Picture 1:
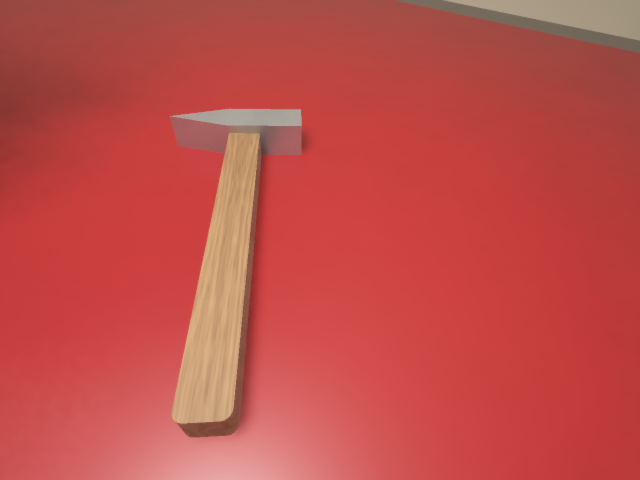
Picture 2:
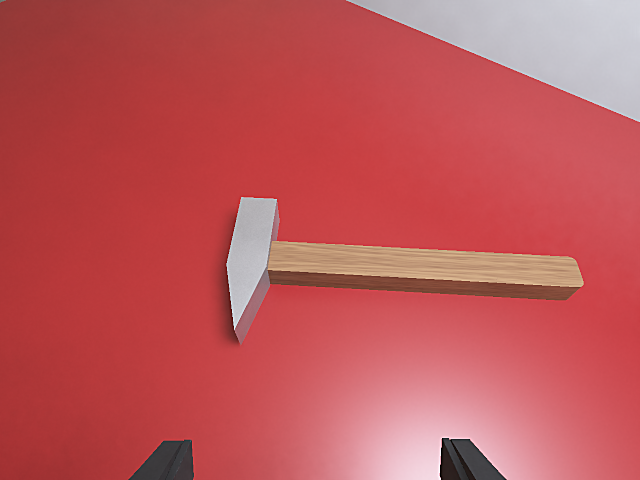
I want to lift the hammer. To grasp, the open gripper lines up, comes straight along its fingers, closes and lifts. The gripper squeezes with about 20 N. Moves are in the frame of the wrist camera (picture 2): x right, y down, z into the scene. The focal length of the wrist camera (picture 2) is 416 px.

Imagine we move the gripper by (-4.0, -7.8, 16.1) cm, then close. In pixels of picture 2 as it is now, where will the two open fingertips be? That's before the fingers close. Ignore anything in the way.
(206, 210) and (308, 210)

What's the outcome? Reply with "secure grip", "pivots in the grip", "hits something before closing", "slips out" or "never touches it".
secure grip
